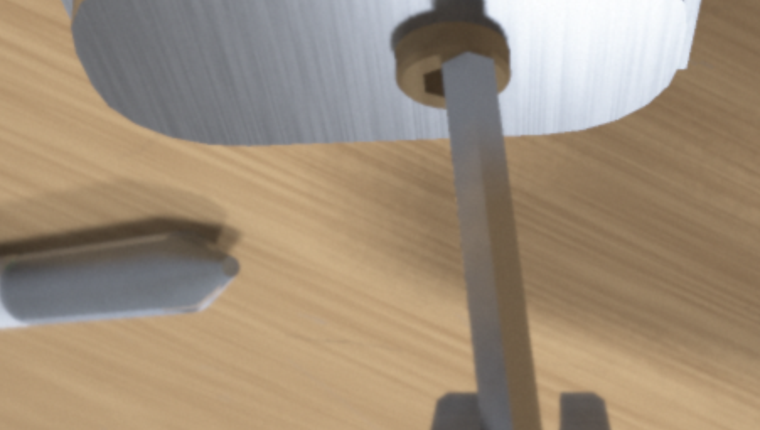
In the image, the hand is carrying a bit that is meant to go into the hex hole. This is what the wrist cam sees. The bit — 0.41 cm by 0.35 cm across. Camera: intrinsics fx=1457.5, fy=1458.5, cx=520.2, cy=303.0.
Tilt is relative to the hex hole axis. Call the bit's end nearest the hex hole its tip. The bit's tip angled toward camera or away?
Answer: away
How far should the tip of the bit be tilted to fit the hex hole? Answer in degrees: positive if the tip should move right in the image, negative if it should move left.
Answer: +3°
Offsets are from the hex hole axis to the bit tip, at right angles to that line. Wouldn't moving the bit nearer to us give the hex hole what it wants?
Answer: No
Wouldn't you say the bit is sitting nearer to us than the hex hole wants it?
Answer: Yes
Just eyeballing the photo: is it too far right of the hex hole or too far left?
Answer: It's too far right.
